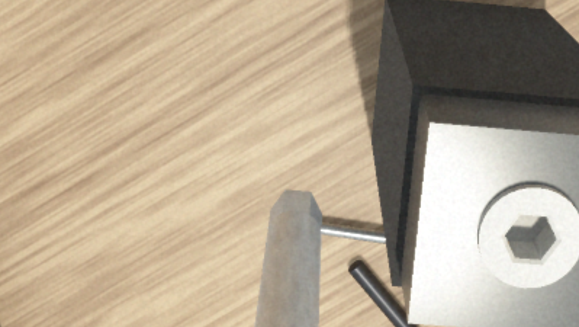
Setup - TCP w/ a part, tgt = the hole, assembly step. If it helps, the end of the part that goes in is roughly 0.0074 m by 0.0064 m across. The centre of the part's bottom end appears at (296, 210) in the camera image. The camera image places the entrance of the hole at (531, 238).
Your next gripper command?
Move the part 33.3 mm right and 16.2 mm away from the camera. Then push it straight in.
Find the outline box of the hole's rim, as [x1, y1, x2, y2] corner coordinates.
[506, 216, 556, 261]
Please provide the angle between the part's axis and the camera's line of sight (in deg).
20°
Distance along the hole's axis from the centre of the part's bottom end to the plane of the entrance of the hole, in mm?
10.9 mm
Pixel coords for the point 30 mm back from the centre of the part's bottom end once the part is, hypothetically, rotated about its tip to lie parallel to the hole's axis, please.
(292, 287)
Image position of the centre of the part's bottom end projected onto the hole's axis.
(542, 263)
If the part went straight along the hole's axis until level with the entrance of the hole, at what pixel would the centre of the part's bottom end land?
(297, 188)
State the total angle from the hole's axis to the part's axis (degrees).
2°
